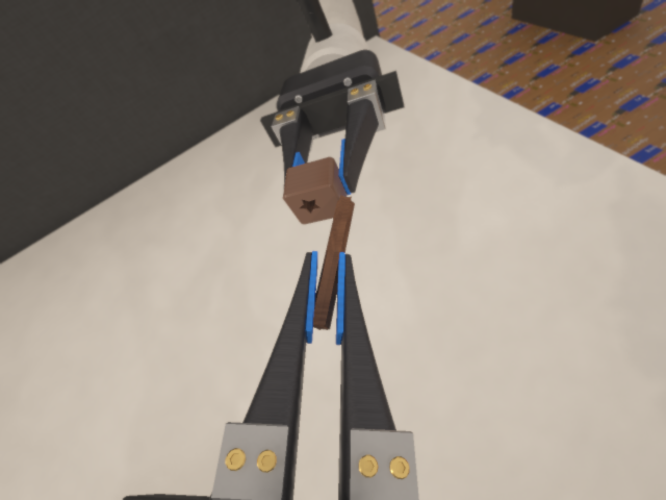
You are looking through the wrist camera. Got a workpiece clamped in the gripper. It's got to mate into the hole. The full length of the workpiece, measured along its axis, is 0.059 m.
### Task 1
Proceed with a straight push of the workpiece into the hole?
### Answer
Not yet. Swing the workpiece's tail end 9.1° right and 6.2° to the near side, pivoting on its tip. Move the workpiece 17 mm left and 10 mm to the far side. Then push it straight in.
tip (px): (346, 199)
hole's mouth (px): (309, 206)
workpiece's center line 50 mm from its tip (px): (323, 304)
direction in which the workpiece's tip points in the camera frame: [0.19, -0.85, 0.49]
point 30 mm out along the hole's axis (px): (305, 258)
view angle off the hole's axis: 48.7°
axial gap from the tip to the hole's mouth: 4 mm
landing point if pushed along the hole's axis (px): (346, 192)
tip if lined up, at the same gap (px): (309, 212)
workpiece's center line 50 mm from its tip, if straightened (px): (345, 301)
